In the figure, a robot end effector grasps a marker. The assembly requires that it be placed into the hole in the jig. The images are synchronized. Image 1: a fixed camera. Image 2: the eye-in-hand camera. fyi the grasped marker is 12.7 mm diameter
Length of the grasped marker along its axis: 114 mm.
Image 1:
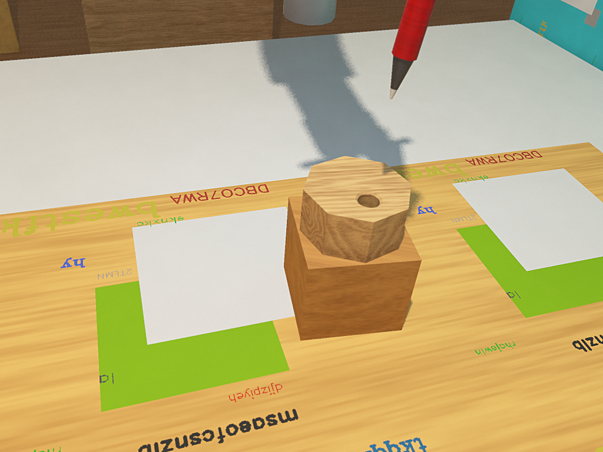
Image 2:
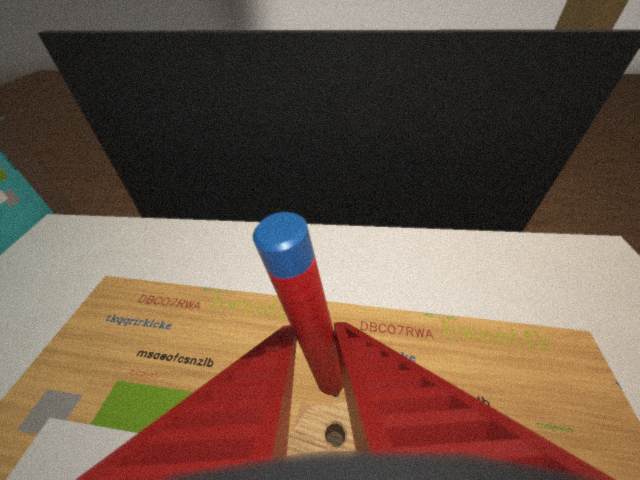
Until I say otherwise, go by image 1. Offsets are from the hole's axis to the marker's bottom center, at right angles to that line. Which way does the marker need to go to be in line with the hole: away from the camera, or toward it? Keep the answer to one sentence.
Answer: It needs to go away from the camera.
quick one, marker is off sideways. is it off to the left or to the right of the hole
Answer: to the right
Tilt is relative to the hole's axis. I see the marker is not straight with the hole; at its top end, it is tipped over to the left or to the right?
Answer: It is tipped to the right.
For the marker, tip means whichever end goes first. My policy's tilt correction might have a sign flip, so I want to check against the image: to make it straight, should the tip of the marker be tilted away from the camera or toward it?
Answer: The tip should be tilted away from the camera.
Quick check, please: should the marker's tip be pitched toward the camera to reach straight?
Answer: No
